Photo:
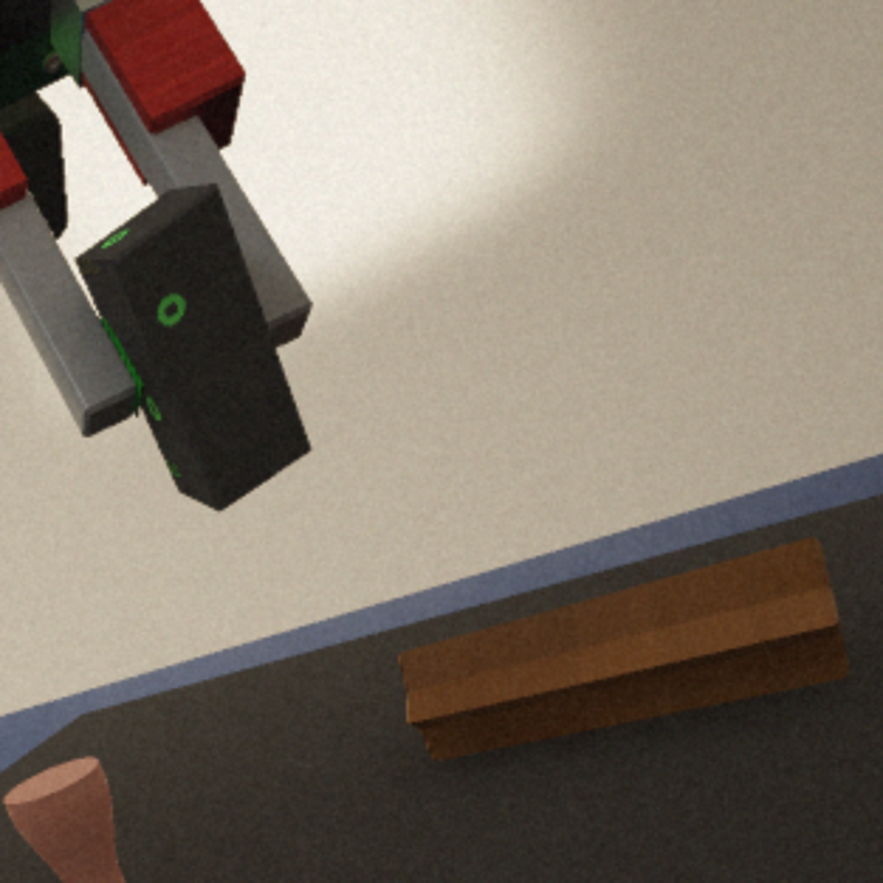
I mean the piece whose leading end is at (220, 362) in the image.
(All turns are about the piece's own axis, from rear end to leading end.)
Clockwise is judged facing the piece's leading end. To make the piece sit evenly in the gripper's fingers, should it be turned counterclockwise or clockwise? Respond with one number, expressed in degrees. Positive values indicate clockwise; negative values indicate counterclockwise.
10

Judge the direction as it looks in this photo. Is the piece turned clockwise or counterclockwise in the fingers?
Counterclockwise

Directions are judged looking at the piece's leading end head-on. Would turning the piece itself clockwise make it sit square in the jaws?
Yes
